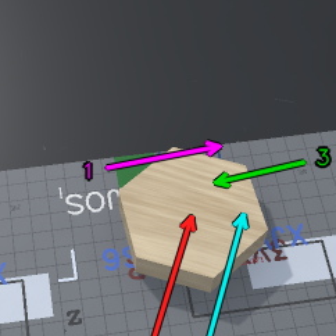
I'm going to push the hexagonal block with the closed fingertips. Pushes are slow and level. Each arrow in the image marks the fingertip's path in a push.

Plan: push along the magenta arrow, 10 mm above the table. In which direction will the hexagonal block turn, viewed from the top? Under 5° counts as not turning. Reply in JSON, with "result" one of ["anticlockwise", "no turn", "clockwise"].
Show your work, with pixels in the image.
The push goes from [107, 167] to [219, 146].
In the image, it goes mostly right.
The center of mass is at [191, 218].
The push's line passes above the center of mass.
Pushing right, above the center of mass, turns it clockwise.
Answer: {"result": "clockwise"}
